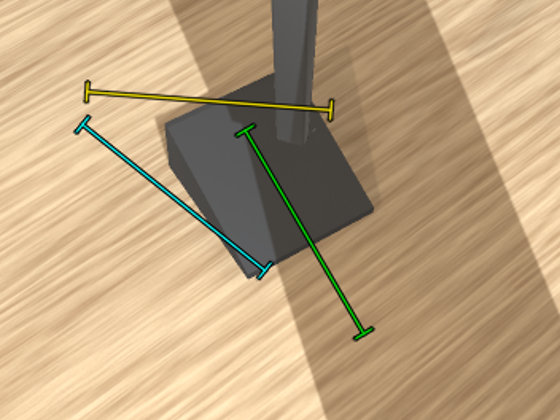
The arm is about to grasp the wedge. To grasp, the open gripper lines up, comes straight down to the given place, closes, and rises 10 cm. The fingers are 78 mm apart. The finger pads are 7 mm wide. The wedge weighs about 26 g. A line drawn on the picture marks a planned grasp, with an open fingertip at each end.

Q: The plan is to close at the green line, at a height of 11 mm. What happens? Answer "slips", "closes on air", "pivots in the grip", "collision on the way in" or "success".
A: collision on the way in
